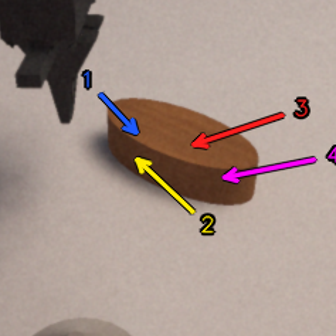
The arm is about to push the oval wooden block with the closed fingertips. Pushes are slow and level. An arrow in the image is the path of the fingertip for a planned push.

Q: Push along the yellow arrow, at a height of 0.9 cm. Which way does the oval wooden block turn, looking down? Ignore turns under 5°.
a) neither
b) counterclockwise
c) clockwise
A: c
